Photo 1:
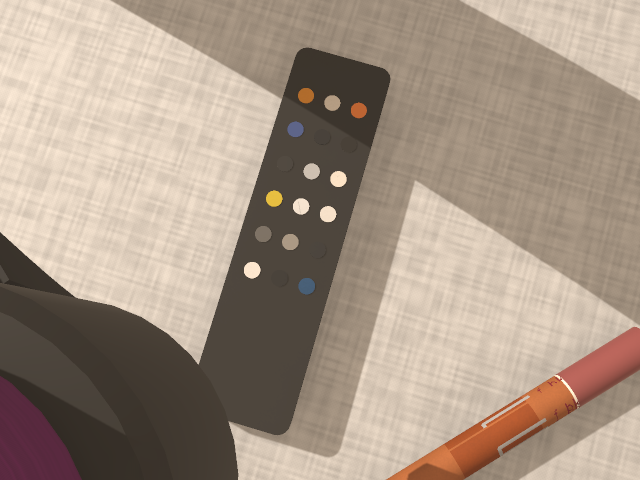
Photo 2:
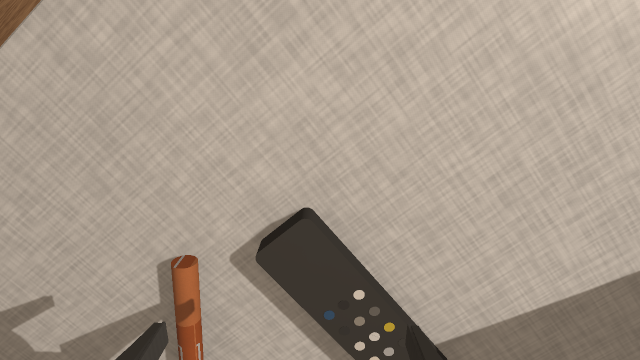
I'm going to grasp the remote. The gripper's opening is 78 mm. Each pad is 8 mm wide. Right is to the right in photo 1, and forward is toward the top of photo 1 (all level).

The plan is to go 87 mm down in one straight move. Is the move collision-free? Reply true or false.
true
